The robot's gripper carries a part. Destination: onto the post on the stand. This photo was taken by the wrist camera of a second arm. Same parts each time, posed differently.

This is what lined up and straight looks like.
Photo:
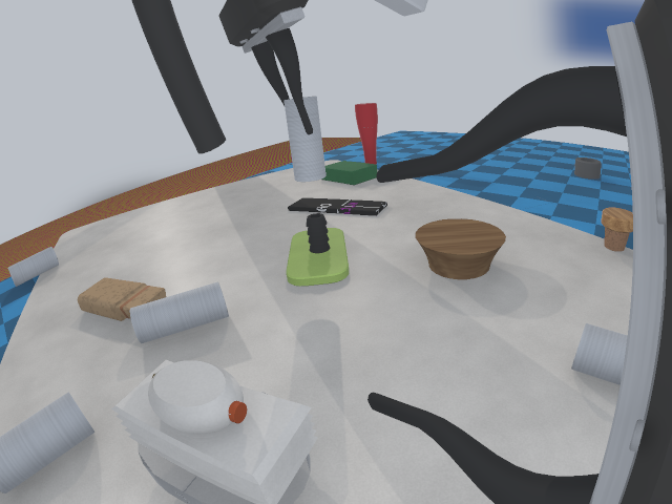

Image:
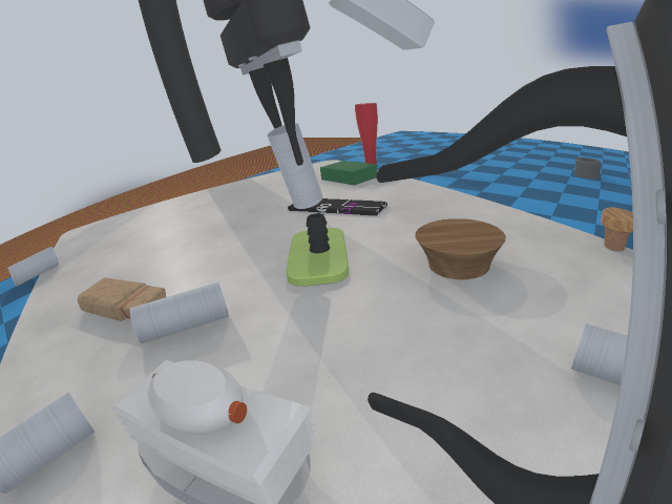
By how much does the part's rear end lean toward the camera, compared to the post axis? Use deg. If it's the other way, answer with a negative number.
10
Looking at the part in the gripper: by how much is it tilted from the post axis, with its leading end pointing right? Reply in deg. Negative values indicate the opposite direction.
11
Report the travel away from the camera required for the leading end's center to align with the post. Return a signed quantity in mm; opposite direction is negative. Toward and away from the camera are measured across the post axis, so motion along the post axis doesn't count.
-3.9
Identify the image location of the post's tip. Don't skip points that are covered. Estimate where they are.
(315, 216)

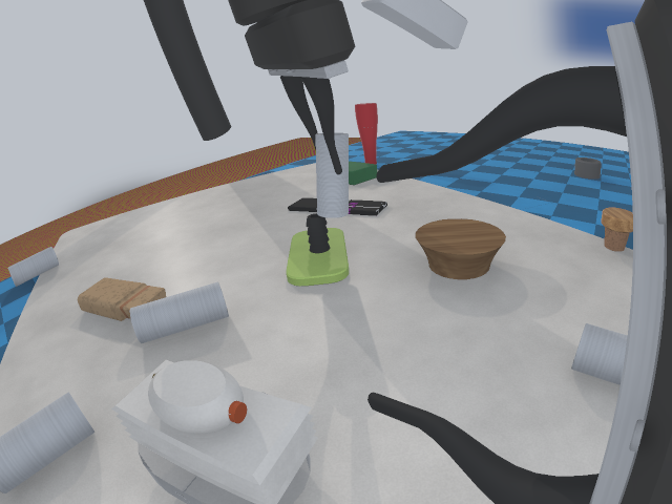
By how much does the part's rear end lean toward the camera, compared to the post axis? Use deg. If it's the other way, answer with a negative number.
-2
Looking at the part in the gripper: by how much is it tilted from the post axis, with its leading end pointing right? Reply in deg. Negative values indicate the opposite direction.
-6
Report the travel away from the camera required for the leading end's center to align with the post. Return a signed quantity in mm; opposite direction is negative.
4.5
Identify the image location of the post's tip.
(315, 216)

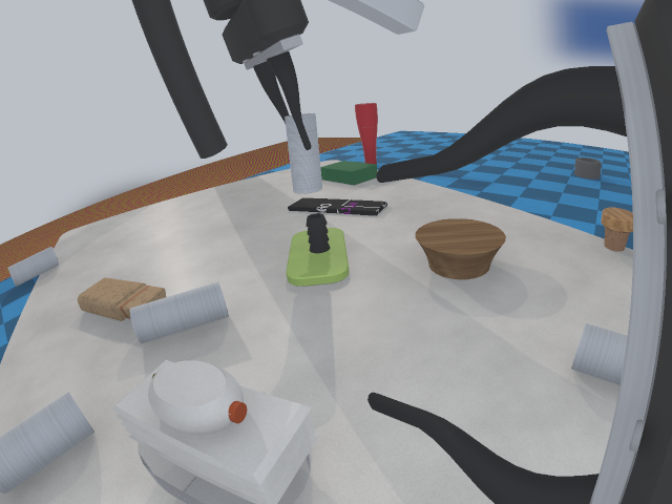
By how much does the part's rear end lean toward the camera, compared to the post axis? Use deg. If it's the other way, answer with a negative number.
-1
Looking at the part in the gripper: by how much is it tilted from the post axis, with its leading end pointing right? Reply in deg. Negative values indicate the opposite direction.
-1
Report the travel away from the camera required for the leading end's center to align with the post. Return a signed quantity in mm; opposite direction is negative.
-14.3
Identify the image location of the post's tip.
(315, 216)

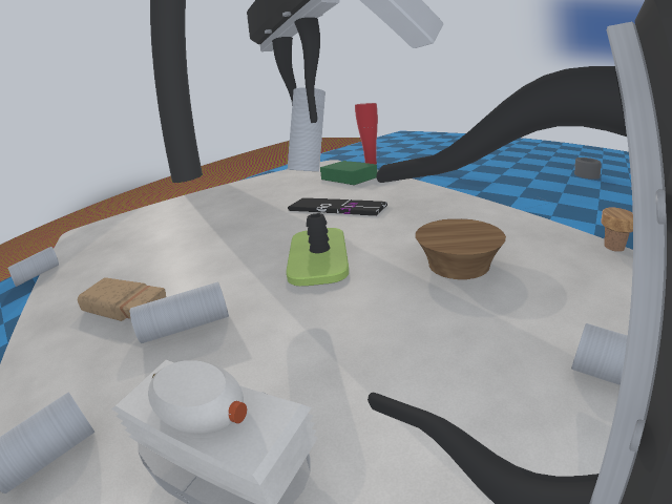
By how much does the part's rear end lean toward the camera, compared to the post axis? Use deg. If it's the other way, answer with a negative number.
-13
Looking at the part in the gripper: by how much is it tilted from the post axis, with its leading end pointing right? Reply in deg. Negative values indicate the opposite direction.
-12
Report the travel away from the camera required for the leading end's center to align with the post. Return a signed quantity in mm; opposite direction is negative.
1.6
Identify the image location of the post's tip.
(315, 216)

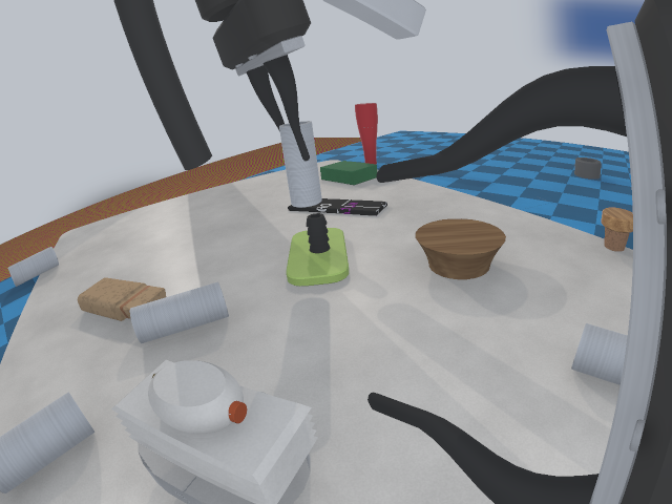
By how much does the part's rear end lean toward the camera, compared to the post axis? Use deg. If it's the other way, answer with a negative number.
1
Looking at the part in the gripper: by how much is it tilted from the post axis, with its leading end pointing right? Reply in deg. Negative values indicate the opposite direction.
0
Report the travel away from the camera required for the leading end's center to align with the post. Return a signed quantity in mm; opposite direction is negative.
0.9
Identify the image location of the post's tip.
(315, 216)
